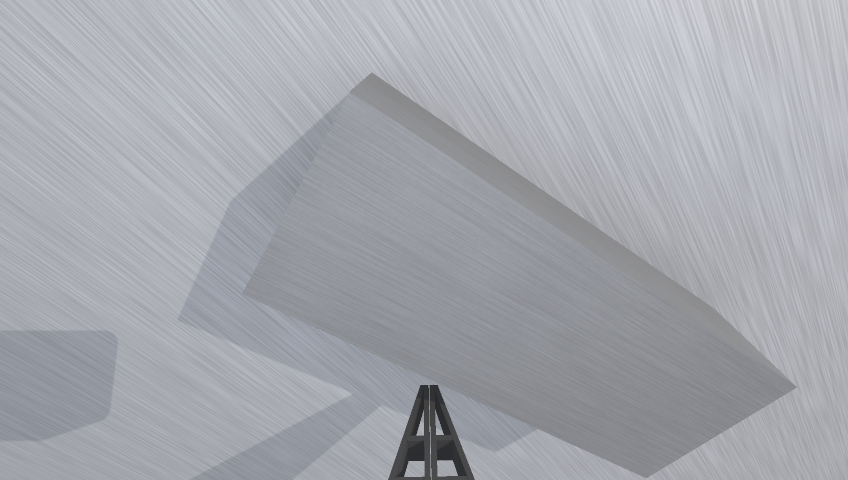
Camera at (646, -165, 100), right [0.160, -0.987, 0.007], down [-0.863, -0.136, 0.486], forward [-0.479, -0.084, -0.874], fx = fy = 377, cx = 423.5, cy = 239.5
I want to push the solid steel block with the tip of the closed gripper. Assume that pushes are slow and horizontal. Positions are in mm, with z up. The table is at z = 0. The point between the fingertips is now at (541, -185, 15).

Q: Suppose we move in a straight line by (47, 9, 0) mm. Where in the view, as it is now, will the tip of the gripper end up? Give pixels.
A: (424, 277)

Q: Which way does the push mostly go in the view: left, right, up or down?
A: up

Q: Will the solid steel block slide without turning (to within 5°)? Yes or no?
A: No

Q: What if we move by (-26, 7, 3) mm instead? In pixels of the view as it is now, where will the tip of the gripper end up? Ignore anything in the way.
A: (397, 446)

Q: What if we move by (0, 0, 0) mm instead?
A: (429, 394)
